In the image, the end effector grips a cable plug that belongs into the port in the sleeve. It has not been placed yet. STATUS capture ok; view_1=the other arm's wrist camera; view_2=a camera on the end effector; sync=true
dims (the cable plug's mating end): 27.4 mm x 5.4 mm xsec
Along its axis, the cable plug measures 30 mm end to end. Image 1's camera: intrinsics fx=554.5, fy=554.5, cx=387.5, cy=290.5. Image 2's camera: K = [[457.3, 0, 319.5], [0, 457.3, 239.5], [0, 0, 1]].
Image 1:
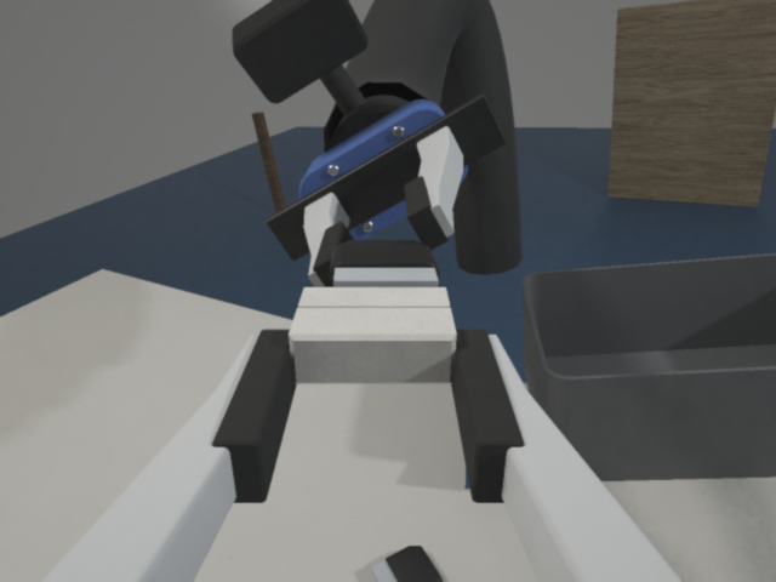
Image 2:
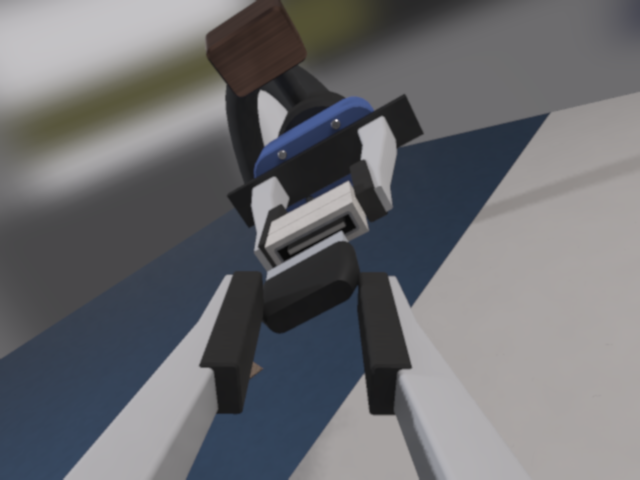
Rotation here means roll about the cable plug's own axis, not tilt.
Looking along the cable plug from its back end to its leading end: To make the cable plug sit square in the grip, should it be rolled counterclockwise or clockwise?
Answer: Clockwise
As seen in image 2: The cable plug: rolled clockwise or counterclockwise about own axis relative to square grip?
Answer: Counterclockwise
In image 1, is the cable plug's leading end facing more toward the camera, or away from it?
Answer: Toward
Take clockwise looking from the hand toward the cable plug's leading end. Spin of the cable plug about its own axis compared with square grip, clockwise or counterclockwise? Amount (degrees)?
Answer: Counterclockwise, 30.7°
